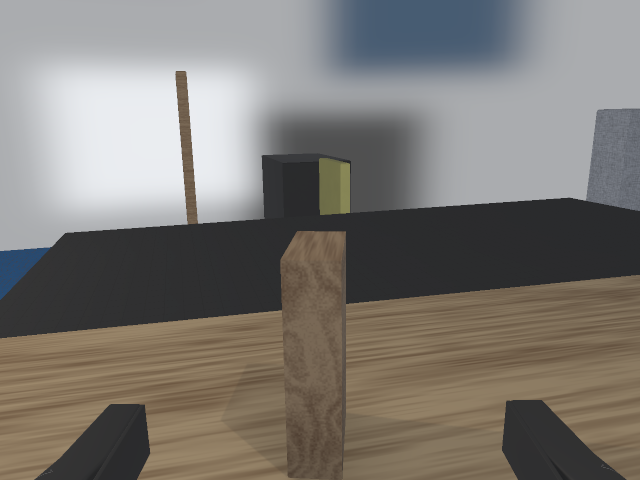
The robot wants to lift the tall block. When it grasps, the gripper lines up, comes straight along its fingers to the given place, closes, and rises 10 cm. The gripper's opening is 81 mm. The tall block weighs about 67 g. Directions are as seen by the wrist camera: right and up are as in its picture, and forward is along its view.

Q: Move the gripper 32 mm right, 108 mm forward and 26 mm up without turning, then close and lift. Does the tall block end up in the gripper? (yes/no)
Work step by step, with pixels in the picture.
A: Open fingertips: [302, 277] and [482, 275]
Their height above the table: 80 mm
Way in: a finger hits the tall block at [299, 318].
Answer: no
